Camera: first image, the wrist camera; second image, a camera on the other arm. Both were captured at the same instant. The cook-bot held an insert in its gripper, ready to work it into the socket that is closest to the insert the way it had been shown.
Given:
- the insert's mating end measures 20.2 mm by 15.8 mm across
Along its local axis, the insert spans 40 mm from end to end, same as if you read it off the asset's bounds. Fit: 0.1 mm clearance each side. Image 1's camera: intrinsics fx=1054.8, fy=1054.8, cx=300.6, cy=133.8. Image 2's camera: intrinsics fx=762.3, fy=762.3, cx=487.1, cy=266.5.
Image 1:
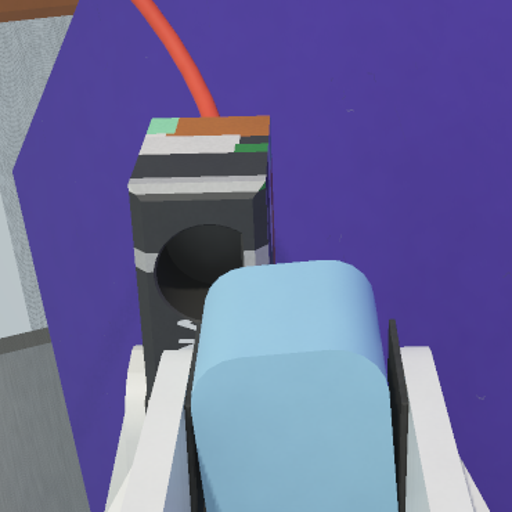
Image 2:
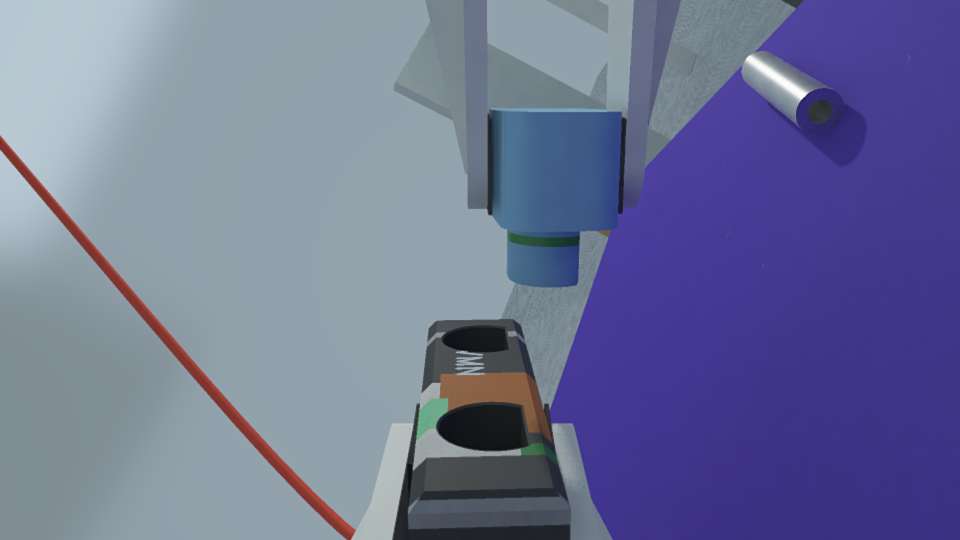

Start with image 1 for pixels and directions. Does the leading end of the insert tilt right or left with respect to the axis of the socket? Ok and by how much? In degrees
Left, 0.4°

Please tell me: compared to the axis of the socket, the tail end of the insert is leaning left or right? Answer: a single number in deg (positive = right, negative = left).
+0.4

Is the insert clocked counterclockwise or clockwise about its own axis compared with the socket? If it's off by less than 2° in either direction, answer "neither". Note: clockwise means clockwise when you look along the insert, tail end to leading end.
Counterclockwise

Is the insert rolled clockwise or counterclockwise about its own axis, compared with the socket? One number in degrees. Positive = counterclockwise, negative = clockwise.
+3.9

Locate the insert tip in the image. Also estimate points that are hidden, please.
(295, 321)

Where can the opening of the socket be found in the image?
(210, 275)

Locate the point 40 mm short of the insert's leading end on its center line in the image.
(298, 471)

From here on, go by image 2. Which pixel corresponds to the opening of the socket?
(483, 338)

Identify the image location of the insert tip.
(547, 277)

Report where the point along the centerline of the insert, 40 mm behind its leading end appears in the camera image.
(551, 111)

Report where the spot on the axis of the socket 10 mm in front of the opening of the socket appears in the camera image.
(483, 299)

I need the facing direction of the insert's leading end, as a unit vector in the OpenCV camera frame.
[0.00, 0.98, 0.22]

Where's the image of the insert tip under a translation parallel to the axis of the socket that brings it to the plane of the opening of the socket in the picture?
(546, 338)

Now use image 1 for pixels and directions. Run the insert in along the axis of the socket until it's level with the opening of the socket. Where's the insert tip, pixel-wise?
(295, 277)
